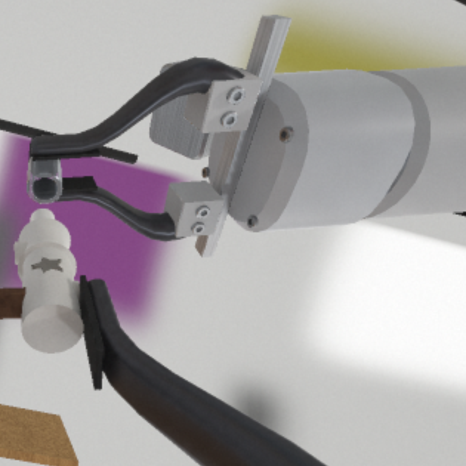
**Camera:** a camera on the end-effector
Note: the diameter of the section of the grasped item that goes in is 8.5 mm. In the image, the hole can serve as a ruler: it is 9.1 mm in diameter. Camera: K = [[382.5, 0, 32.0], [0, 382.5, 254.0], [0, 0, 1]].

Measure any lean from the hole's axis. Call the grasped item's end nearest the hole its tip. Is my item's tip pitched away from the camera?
Yes.
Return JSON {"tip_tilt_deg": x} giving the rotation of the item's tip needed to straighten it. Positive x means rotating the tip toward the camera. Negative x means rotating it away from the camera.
{"tip_tilt_deg": 10.2}
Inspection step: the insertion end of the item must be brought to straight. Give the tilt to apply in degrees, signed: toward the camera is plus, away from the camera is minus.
10.2°
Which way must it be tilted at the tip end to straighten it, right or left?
right
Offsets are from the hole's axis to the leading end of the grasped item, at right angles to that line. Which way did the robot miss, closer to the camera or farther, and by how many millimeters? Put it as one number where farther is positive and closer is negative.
+7 mm
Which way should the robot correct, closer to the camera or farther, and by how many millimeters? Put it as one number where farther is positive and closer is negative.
-7 mm
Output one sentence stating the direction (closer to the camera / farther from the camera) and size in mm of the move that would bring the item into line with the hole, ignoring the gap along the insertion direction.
Move it 7 mm closer to the camera.
